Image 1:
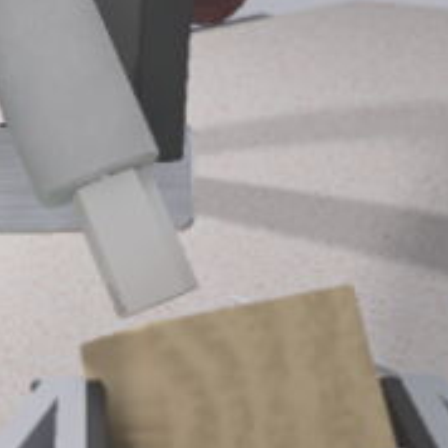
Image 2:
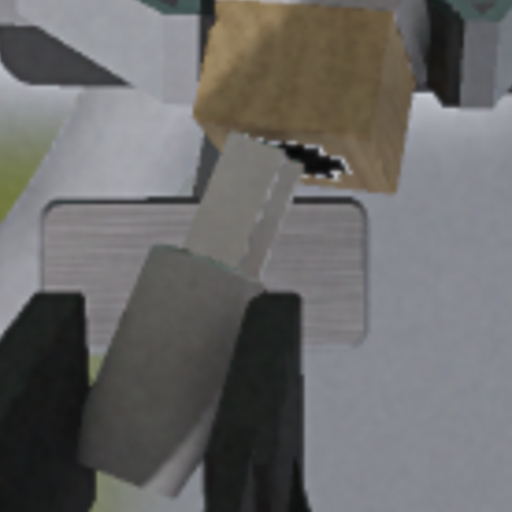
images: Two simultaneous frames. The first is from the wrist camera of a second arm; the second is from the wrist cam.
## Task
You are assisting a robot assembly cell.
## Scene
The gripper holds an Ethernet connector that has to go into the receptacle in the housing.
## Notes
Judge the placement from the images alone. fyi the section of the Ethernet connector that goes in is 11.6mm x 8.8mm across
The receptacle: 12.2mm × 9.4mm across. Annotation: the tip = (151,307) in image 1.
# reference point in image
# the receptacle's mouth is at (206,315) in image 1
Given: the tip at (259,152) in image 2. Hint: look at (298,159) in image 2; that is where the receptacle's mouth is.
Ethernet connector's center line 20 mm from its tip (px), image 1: (83,144)
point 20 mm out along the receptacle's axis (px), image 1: (163,132)
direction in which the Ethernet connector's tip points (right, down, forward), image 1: [0.38, 0.91, -0.15]
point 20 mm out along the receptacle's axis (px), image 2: (268,315)
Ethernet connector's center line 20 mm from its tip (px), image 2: (195,309)
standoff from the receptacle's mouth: 2.4 mm
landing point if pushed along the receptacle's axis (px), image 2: (263,133)
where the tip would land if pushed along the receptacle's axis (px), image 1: (155,328)

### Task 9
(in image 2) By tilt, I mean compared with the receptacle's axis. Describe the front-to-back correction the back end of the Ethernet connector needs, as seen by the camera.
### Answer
Leaning toward the camera

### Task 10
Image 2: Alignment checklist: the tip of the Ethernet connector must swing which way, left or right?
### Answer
left

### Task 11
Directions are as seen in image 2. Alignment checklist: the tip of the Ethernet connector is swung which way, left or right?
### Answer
right

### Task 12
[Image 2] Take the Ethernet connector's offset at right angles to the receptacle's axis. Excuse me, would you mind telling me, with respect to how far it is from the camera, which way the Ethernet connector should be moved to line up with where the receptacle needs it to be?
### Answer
Farther from the camera

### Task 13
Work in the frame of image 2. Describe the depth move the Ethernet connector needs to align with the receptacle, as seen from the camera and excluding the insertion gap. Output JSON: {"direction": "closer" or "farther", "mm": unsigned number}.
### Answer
{"direction": "farther", "mm": 7.8}

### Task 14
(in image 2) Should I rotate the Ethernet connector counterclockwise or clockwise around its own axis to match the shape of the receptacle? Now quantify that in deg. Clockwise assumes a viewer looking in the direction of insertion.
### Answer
counterclockwise, 13 degrees

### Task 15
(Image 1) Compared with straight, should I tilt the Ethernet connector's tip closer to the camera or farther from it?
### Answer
Closer to the camera.

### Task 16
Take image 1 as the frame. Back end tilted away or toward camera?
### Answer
toward
